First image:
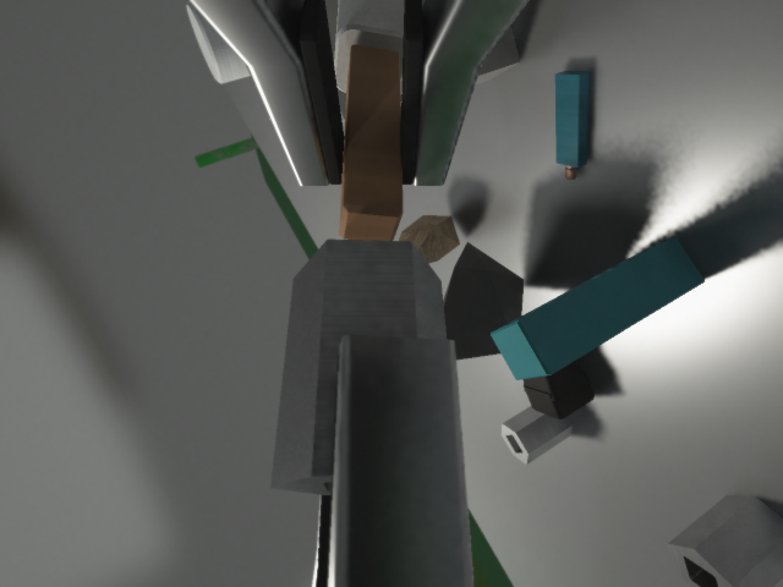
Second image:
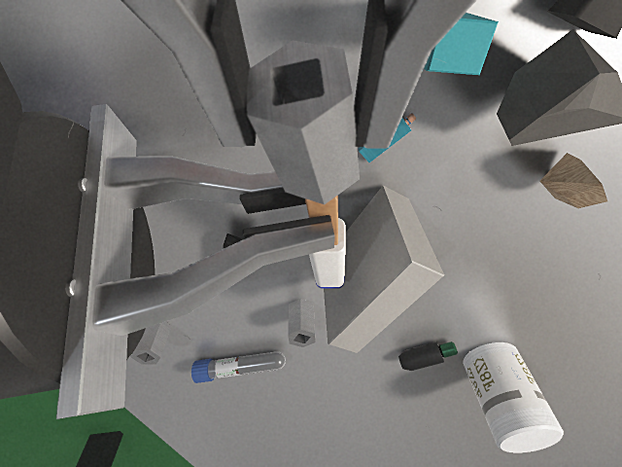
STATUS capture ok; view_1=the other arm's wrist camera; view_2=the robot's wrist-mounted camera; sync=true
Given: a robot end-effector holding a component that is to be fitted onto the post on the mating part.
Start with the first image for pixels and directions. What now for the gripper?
Swing the component's rear end 6° further from the camera, pivoting on its leading end. Roll it 7° clockwise, as seen from its rear end. Then guide it straight on.

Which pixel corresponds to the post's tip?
[369, 228]

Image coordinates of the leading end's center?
[368, 277]

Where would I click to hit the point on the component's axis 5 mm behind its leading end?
[368, 306]

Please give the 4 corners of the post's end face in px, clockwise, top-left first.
[347, 211], [398, 217], [389, 243], [343, 239]

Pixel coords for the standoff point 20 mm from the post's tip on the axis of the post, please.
[367, 346]

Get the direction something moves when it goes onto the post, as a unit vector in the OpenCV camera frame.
[-0.01, -0.91, 0.42]

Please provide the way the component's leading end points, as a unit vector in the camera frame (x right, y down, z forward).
[-0.02, -0.86, 0.50]

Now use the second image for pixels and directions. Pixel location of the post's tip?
[321, 184]

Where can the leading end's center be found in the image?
[319, 168]

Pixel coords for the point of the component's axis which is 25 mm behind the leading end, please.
[301, 99]

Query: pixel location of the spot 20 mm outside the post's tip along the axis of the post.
[317, 141]

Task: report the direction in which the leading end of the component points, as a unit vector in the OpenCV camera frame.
[0.17, 0.38, 0.91]

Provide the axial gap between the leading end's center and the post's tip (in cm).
0.9 cm

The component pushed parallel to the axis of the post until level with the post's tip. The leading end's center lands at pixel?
[321, 185]

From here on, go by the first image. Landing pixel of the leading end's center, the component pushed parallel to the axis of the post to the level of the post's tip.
[369, 228]
